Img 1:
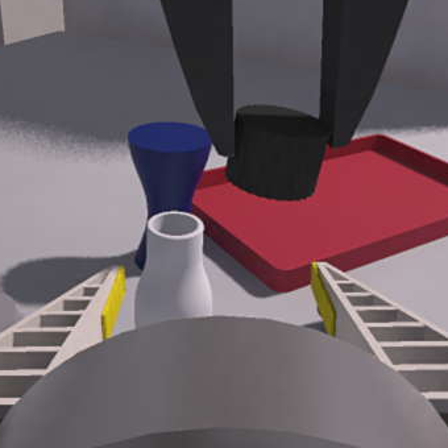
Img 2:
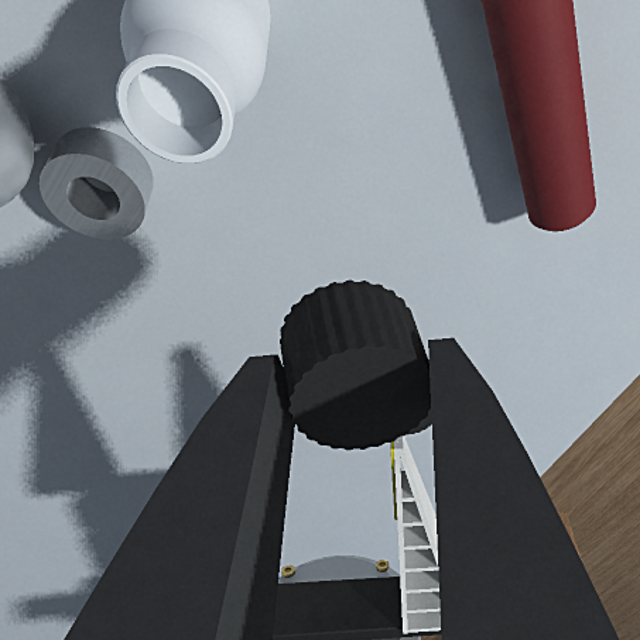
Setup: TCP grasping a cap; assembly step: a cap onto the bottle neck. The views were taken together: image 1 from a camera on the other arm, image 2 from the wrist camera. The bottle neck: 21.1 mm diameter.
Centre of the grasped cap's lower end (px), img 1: (269, 180)
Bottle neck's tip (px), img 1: (175, 224)
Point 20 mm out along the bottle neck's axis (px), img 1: (176, 175)
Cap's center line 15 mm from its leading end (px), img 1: (280, 134)
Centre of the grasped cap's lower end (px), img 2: (349, 336)
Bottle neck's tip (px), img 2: (175, 113)
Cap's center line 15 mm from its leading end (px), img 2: (361, 386)
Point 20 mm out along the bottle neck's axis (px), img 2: (160, 163)
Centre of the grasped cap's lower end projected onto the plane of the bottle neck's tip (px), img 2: (343, 242)
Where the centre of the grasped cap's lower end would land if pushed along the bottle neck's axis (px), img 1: (260, 273)
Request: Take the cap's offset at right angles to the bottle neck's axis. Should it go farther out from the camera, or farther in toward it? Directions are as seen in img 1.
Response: Farther out from the camera, 30.1 mm.
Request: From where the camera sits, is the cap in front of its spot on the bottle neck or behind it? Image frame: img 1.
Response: in front
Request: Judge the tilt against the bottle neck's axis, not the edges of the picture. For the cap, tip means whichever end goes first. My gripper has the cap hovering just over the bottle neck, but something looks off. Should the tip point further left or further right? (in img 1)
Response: Further right.
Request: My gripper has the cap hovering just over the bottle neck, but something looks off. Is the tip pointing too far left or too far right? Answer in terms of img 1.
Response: Too far left.
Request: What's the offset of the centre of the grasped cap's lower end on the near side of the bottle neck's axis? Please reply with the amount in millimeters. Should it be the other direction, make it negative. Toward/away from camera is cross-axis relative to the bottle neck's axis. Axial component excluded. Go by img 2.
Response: -22.7
